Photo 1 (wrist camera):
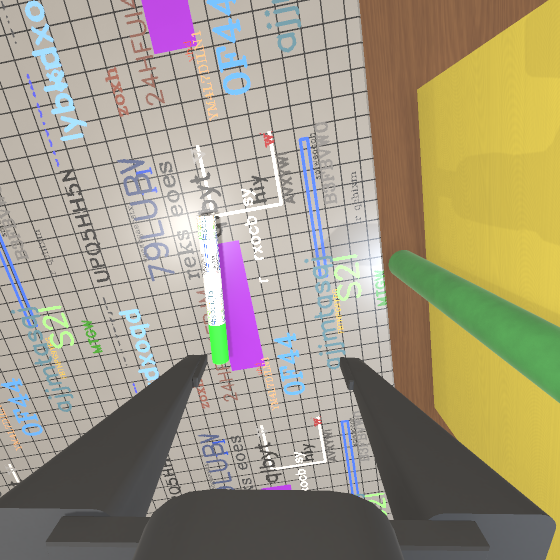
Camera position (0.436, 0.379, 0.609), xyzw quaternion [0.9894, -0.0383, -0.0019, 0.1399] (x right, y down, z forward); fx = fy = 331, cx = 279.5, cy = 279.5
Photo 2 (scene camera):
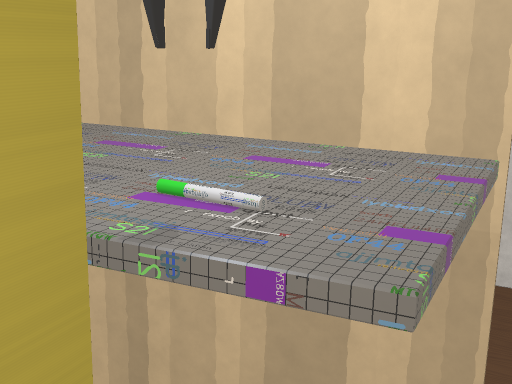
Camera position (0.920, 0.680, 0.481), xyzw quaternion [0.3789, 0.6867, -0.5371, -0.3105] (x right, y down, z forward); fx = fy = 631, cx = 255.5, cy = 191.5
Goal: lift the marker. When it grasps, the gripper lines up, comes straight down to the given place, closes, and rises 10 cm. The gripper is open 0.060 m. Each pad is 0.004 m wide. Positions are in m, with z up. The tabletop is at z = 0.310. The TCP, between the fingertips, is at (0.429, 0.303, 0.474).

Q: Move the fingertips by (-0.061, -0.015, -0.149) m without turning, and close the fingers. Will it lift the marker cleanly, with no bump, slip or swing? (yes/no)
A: no

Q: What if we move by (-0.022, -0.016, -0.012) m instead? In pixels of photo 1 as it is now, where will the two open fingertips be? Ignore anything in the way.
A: (172, 378) and (292, 380)

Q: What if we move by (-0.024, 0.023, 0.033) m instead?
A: (109, 352) and (285, 355)

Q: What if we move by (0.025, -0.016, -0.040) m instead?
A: (268, 345) and (371, 347)

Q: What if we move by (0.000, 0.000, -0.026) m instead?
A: (217, 333) and (330, 335)

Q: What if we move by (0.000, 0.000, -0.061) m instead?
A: (227, 310) and (322, 312)

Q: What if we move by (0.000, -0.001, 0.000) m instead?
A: (207, 360) and (339, 363)

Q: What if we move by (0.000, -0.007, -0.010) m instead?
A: (213, 361) and (336, 363)

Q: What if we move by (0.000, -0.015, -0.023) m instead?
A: (220, 362) and (332, 364)
